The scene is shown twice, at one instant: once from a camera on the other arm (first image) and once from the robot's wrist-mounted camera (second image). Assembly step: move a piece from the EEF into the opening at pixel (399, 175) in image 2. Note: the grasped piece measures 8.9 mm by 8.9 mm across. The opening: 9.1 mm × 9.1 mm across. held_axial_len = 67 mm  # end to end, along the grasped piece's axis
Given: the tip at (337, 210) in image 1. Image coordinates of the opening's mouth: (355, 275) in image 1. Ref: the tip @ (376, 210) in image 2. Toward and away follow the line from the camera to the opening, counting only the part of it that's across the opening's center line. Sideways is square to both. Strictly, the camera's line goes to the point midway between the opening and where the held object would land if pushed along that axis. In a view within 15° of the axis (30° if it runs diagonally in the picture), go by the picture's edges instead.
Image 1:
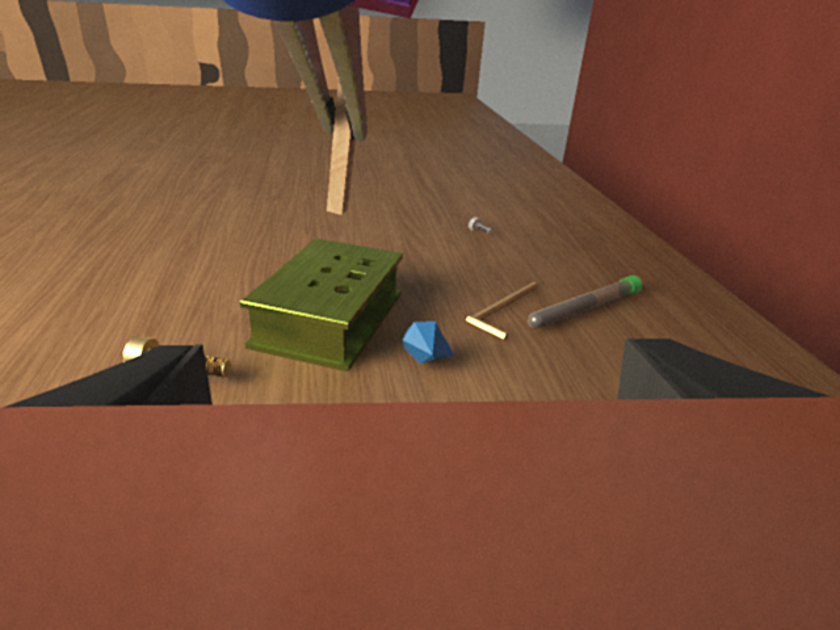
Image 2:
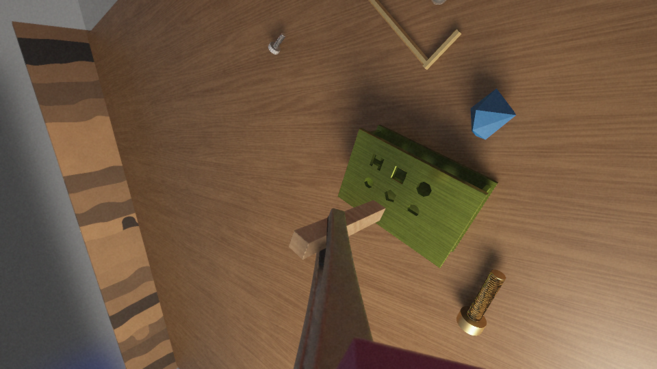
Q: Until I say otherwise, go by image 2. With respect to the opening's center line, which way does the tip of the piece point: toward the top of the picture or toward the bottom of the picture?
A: Down

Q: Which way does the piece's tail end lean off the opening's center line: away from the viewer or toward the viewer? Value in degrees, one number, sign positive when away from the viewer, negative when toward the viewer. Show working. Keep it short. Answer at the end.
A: If it were straight, the piece would be seen about 37° from end-on
It's seen about 32° from end-on
Its tail end leans 37 - 32 = 5° toward the viewer, so its tip points away from the viewer
Answer: -5
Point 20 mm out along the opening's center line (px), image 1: (355, 244)
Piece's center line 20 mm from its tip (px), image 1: (340, 175)
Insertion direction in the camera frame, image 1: [-0.05, 0.85, 0.52]
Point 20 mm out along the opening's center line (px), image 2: (384, 181)
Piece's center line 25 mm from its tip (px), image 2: (353, 220)
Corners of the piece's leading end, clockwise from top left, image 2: (373, 199), (385, 208), (379, 220), (368, 212)
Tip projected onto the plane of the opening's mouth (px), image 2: (409, 190)
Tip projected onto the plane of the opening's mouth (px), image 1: (338, 281)
